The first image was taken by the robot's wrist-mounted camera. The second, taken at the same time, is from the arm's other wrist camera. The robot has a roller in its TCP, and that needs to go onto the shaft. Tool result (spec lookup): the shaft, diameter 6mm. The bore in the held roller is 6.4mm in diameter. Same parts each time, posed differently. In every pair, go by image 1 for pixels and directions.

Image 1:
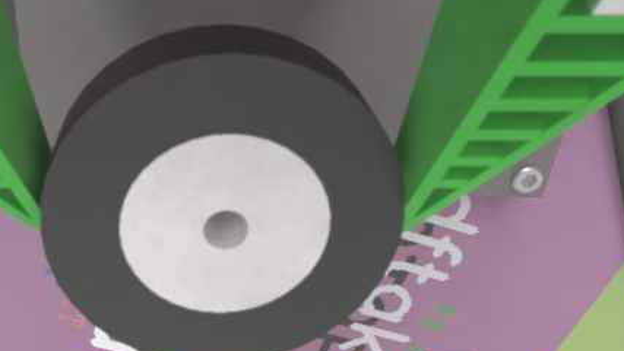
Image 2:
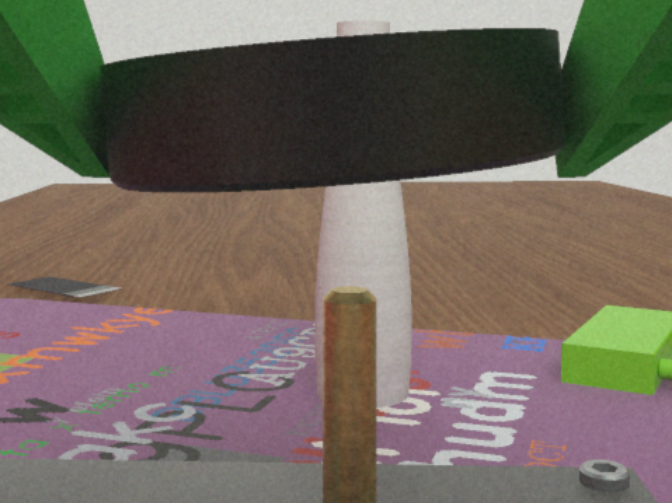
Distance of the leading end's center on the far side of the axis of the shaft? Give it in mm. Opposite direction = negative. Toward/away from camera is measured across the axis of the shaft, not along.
+4.0

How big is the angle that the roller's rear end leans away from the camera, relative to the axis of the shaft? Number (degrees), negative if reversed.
-1

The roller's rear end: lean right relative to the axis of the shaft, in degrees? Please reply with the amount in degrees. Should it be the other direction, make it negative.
+4
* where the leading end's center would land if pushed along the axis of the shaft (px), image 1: [219, 145]
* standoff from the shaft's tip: 13.5 mm

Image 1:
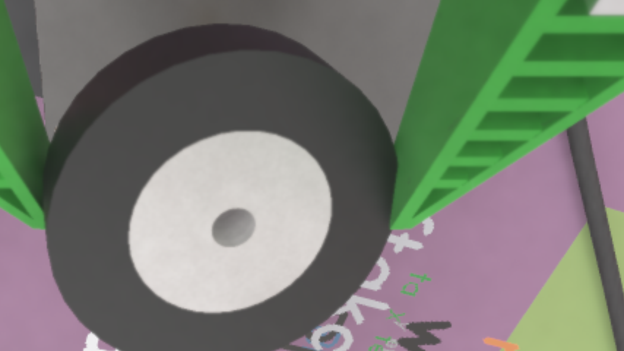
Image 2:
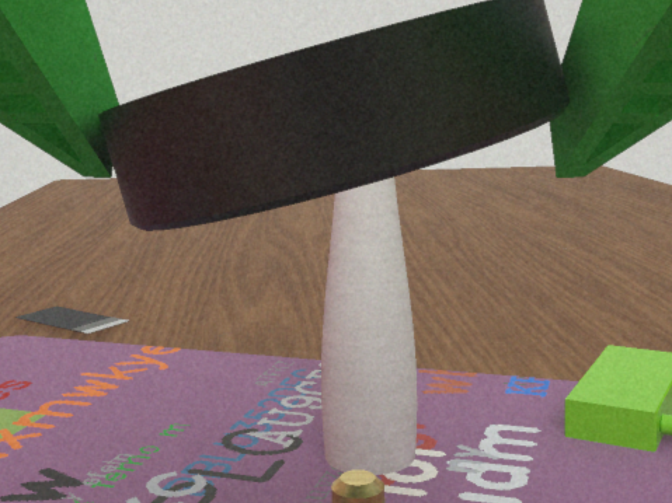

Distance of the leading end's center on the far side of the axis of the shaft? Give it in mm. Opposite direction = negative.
+3.9

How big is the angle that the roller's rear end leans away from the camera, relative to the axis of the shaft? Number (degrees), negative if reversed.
+1

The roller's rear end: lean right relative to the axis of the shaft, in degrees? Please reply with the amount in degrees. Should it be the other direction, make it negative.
+14
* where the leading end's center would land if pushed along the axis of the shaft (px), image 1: [209, 102]
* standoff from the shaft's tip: 35.1 mm
